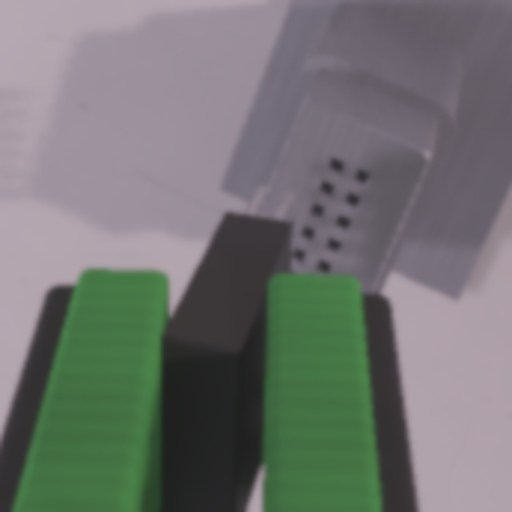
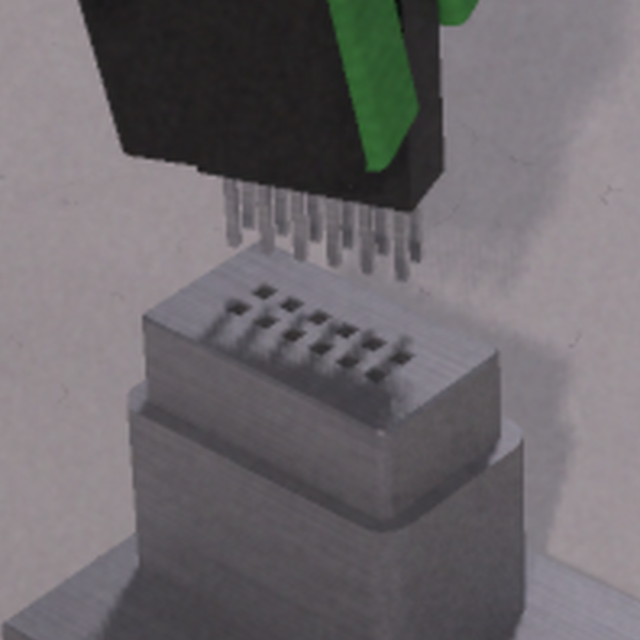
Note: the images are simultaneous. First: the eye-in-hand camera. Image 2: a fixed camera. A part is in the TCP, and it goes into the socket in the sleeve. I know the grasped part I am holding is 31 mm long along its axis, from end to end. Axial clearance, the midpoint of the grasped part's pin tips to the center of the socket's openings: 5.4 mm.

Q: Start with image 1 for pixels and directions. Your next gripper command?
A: Twist the part 18° clockwise, as seen from its back end. Shift the part 0.0046 m right and 0.0029 m closer to the camera. Then push it straight in.
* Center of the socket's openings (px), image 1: (325, 228)
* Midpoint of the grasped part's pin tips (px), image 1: (274, 256)
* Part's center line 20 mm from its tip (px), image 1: (230, 365)
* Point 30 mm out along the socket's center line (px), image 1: (269, 390)
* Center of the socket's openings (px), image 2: (319, 331)
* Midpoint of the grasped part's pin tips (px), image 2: (325, 251)
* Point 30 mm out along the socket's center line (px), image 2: (306, 57)
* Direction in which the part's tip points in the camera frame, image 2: [0.03, 0.89, 0.46]
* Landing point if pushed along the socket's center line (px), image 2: (327, 299)
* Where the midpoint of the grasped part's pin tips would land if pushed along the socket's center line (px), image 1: (284, 232)

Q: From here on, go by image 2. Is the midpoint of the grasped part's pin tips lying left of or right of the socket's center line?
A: Right
